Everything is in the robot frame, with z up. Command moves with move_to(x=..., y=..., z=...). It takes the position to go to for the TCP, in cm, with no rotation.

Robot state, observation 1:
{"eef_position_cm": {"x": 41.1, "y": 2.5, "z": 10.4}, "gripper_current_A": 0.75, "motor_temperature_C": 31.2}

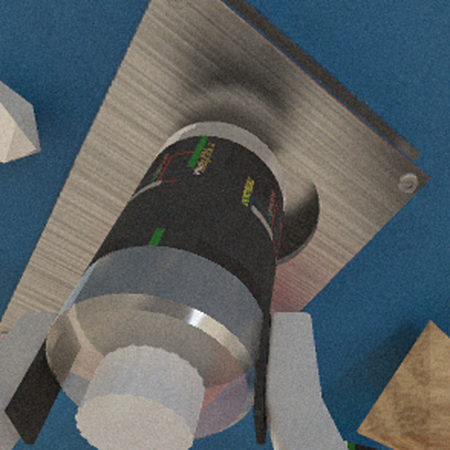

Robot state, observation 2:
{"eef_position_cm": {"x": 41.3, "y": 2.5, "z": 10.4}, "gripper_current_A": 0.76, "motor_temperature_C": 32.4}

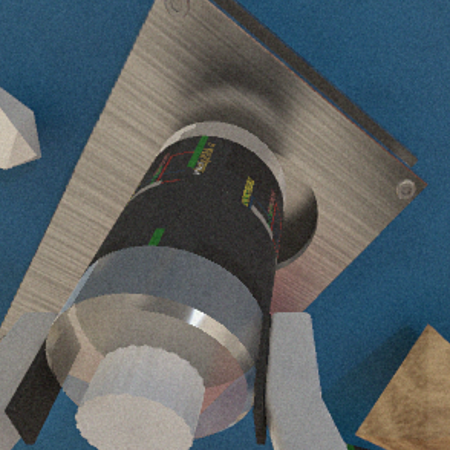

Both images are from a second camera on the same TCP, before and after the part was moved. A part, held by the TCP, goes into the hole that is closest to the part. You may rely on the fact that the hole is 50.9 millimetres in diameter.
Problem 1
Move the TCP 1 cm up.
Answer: move_to(x=41.3, y=2.5, z=11.4)

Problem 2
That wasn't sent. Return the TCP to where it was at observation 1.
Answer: move_to(x=41.1, y=2.5, z=10.4)
